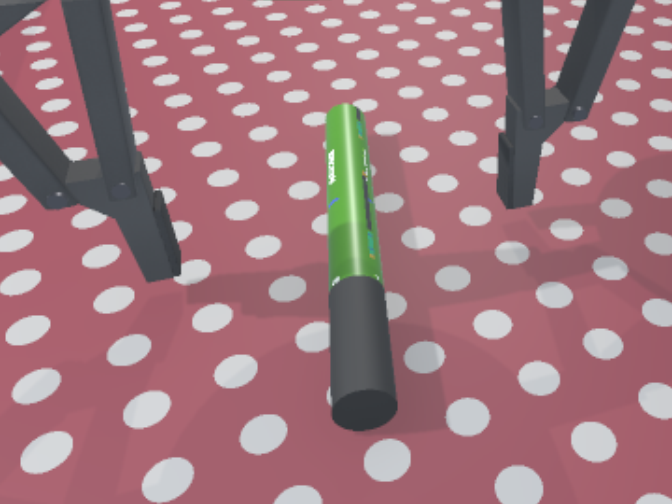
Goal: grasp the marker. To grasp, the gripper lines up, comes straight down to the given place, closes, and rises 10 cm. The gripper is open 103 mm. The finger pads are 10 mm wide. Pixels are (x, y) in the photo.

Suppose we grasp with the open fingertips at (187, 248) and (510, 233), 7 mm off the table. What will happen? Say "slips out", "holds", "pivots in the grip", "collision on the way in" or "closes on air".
holds
